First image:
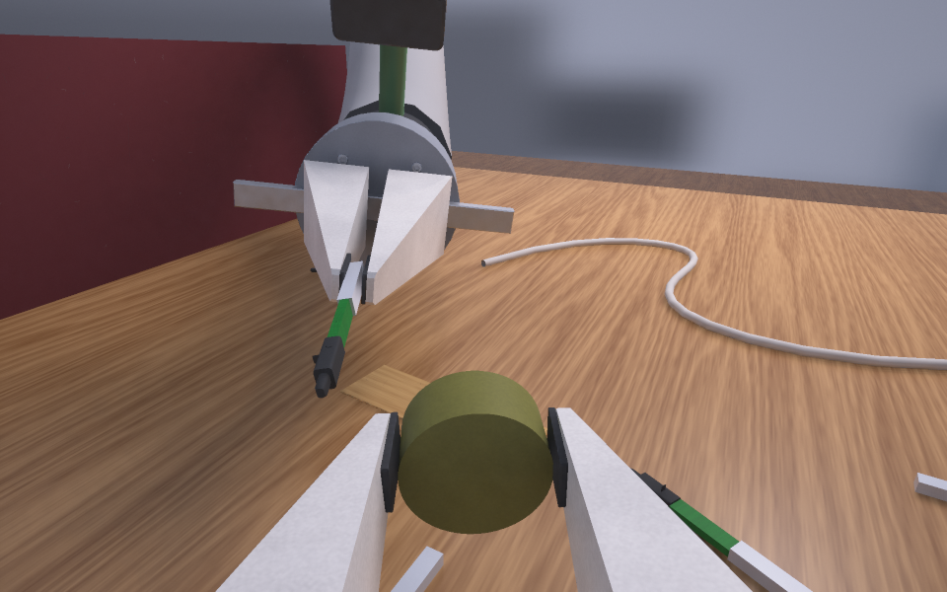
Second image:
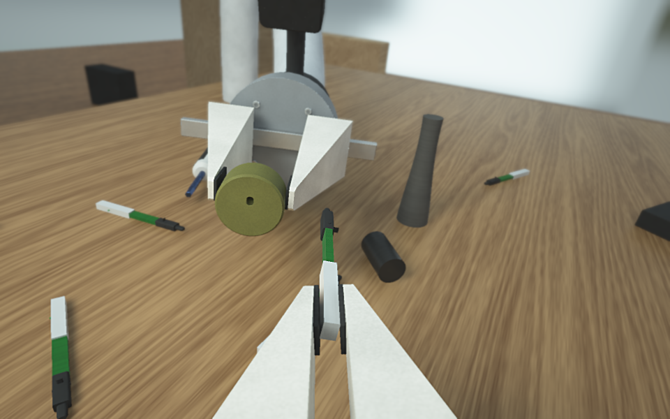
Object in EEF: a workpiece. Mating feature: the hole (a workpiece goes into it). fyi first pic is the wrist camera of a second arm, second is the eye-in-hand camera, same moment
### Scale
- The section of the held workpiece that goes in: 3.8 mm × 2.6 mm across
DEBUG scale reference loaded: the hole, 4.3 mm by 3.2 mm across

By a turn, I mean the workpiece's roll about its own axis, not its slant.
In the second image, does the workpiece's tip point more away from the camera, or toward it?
Away
